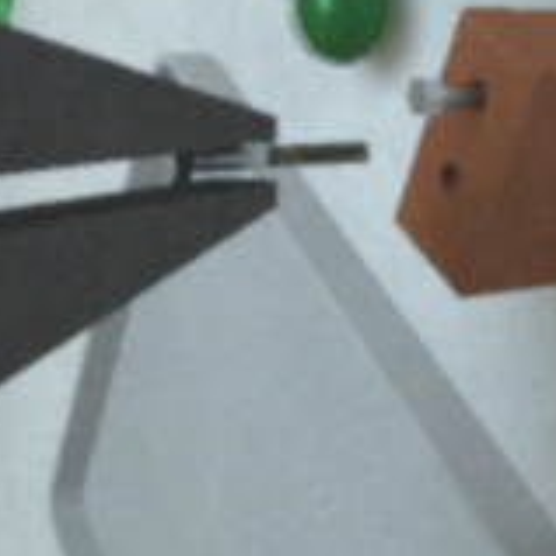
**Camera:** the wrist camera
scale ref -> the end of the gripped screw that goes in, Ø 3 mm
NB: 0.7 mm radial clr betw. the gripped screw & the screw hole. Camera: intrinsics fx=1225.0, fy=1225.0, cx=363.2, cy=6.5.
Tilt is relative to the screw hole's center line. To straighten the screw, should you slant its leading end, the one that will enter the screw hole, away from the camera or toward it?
away

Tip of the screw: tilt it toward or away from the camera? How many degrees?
Away, 6°

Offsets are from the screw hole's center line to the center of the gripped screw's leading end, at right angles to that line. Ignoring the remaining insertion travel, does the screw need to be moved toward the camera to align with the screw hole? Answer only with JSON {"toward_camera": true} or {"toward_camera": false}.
{"toward_camera": false}

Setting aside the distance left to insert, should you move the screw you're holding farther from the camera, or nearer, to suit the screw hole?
Farther

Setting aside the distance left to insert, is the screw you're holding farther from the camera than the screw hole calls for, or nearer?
Nearer

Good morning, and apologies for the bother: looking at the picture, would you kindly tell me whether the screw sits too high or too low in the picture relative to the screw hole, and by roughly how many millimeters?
Too high, by 4 mm

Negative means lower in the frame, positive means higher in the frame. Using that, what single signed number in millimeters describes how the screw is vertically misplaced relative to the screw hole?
+4 mm

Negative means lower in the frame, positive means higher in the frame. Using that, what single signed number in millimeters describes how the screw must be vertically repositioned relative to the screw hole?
-4 mm
